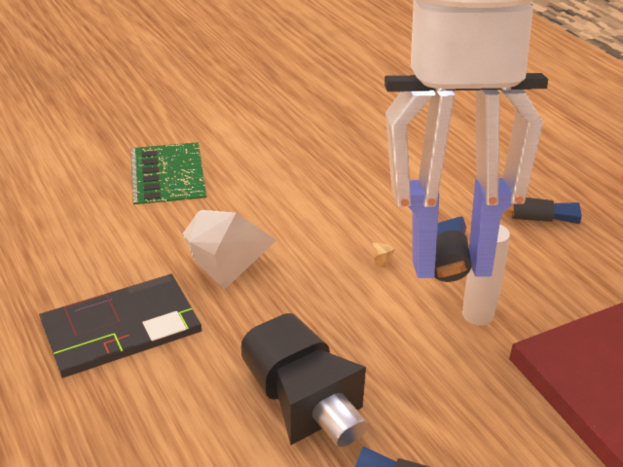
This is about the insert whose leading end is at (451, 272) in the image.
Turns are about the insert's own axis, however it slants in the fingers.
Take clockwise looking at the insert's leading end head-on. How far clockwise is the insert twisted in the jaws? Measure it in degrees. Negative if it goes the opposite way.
-21

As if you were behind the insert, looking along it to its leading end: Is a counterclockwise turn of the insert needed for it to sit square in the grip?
Yes

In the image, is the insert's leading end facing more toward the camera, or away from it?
Toward
